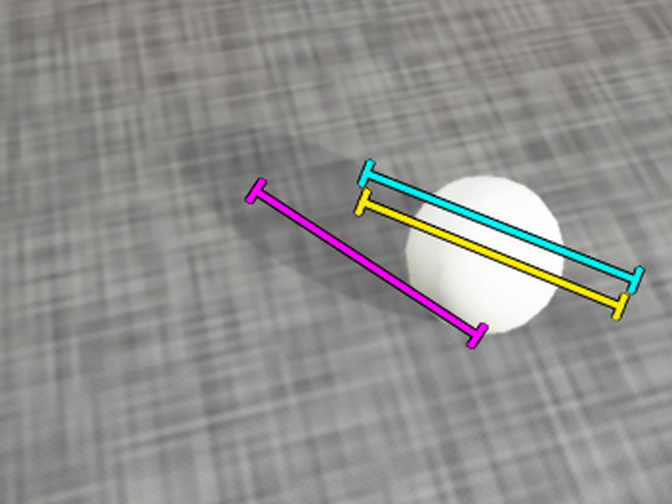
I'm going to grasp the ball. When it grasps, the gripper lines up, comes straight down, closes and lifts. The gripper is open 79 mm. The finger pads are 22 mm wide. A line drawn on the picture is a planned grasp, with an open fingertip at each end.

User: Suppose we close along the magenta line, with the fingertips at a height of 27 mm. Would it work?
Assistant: No
